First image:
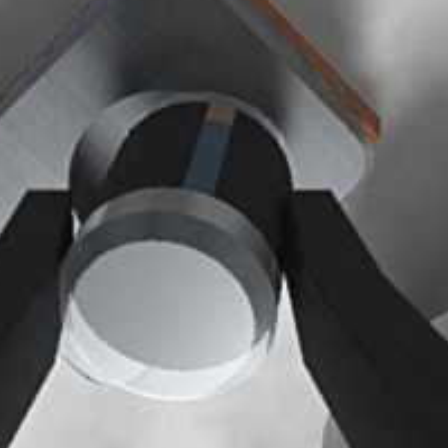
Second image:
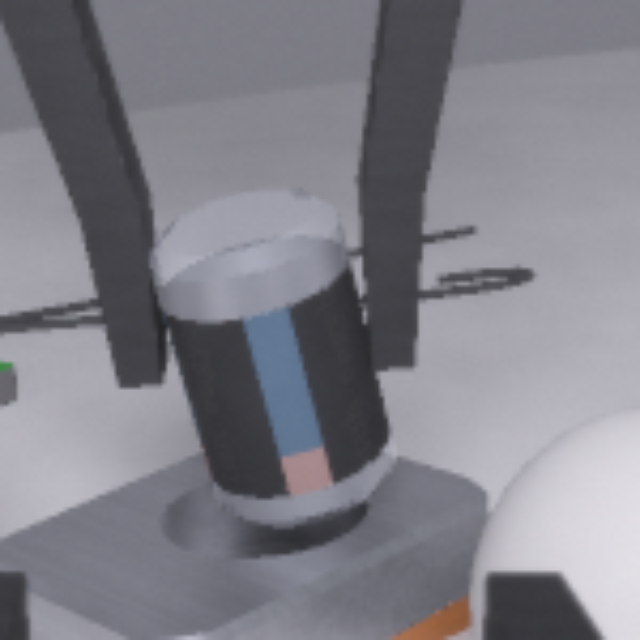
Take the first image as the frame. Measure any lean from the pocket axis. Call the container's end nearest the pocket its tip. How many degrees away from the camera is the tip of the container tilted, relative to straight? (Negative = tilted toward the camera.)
-6.3°
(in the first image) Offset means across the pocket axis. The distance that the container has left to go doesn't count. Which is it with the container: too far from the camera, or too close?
Too close to the camera, 2.9 mm.
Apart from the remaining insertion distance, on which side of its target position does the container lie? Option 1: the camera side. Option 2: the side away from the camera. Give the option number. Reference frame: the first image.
1
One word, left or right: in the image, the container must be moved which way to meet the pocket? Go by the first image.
left
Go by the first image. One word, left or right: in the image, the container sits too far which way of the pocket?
right
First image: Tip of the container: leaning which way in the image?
Right
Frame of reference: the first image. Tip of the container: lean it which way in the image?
Left
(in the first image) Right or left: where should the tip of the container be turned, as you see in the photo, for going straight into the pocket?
left
